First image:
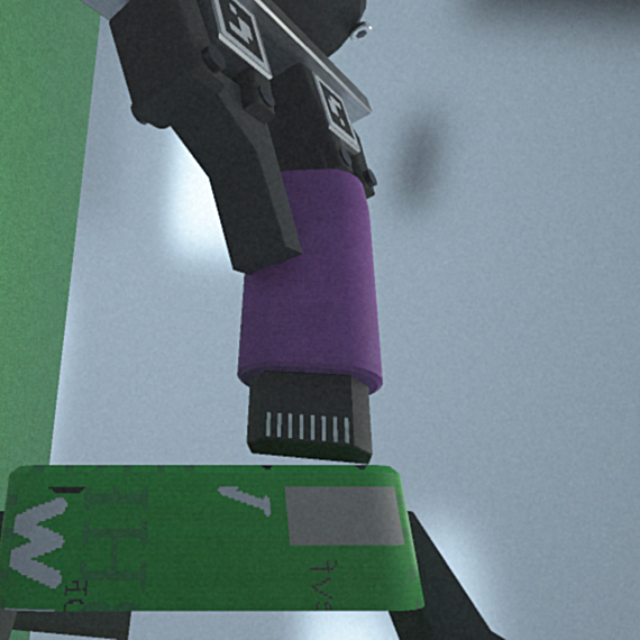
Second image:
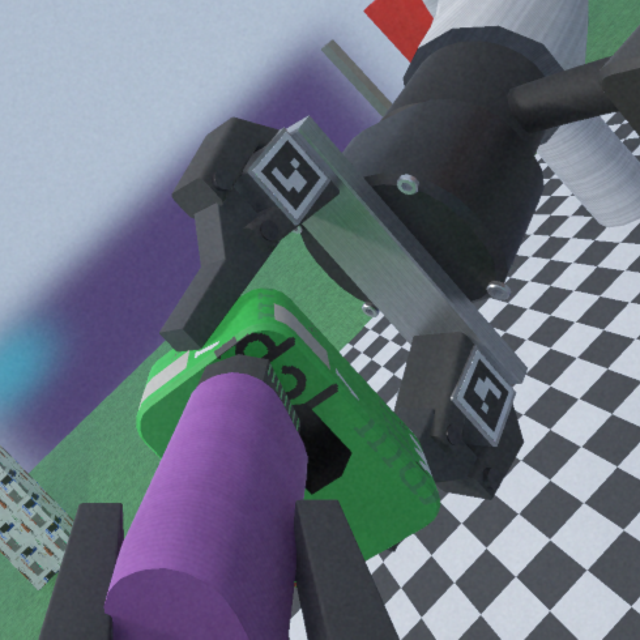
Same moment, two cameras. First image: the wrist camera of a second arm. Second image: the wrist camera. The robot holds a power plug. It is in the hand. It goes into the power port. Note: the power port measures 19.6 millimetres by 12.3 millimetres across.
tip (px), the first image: [307, 451]
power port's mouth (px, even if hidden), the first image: [213, 471]
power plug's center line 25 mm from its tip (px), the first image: [307, 306]
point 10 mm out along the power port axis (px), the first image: [211, 404]
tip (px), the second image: [256, 399]
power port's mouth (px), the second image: [304, 444]
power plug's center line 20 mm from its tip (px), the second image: [237, 470]
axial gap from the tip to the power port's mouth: 3 mm
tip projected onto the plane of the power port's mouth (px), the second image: [256, 390]
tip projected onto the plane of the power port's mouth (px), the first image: [309, 471]

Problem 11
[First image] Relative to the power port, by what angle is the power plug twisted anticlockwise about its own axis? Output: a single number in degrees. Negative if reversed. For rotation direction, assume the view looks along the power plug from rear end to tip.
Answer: -13.7

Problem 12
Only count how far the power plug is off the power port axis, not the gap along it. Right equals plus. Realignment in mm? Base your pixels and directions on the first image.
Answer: -15 mm

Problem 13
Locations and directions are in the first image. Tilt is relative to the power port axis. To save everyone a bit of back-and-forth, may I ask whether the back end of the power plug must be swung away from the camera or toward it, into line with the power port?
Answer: Toward

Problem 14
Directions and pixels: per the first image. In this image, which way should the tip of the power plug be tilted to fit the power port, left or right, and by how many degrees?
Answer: Right, 6.9 degrees

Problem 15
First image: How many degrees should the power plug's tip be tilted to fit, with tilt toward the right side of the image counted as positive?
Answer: 6.9°

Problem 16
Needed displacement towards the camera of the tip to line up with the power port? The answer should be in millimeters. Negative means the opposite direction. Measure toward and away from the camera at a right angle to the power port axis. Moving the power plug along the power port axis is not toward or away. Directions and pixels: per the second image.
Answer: -12

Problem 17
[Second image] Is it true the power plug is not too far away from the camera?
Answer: Yes
